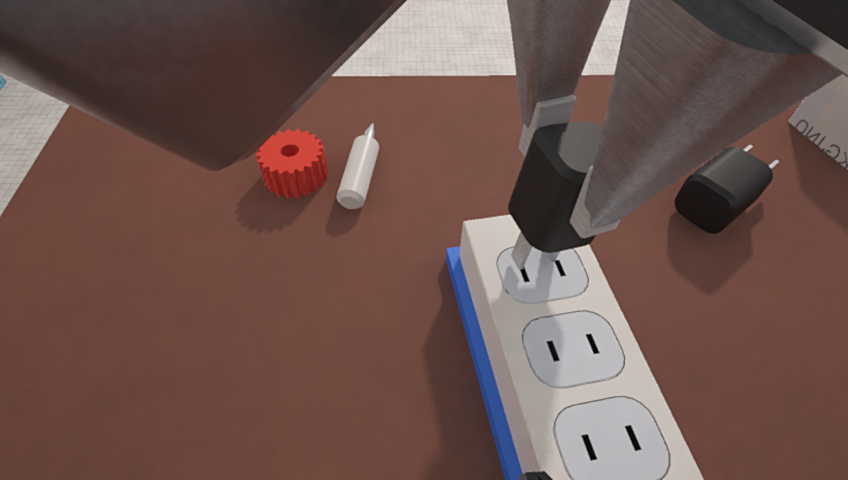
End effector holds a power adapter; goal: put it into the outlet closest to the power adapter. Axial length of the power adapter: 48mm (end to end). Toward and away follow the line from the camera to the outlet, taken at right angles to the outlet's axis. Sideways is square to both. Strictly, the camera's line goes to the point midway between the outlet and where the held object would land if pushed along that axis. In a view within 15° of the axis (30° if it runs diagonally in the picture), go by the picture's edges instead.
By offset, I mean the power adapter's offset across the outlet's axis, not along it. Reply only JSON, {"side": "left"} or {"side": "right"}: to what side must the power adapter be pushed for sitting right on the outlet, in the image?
{"side": "right"}
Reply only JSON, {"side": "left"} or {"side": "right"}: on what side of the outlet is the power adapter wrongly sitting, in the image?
{"side": "left"}
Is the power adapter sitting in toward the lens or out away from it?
out
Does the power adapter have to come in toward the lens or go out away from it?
in
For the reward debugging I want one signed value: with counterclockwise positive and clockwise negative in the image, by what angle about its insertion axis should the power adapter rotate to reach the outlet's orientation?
-9°
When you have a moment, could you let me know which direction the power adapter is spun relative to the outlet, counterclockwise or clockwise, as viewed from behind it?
Counterclockwise
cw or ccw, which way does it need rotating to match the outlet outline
cw
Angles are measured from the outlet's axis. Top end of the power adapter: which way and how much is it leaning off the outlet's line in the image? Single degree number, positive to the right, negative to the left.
5°
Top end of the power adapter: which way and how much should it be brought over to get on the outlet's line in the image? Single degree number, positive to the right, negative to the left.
-5°
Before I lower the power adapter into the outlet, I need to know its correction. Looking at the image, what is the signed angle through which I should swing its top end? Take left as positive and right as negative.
5°
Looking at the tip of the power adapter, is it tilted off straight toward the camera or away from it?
Toward
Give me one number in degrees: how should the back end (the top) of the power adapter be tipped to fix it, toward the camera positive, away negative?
+6°
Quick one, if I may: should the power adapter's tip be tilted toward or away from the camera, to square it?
Away
